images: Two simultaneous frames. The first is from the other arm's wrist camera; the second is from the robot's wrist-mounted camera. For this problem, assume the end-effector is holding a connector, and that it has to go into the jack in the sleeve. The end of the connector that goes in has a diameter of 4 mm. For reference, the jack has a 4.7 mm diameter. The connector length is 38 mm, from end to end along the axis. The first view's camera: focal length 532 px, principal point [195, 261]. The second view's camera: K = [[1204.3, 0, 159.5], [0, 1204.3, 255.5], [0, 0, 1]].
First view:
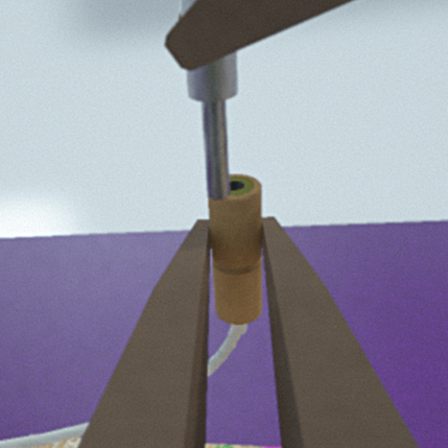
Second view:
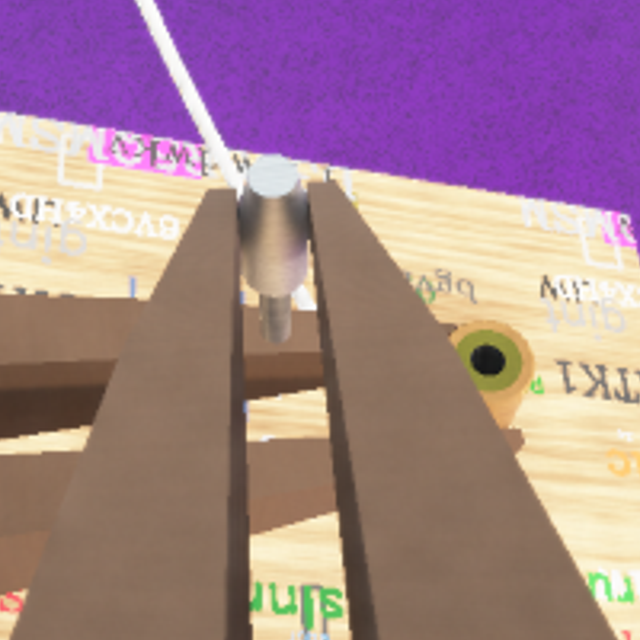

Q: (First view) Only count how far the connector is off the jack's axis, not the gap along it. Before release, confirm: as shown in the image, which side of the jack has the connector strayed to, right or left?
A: Left

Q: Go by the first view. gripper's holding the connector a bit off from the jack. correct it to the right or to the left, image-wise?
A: to the right

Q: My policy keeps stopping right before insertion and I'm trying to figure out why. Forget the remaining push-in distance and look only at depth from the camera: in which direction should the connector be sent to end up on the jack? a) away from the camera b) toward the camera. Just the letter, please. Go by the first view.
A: a

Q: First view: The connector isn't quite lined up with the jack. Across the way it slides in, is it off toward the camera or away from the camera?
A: toward
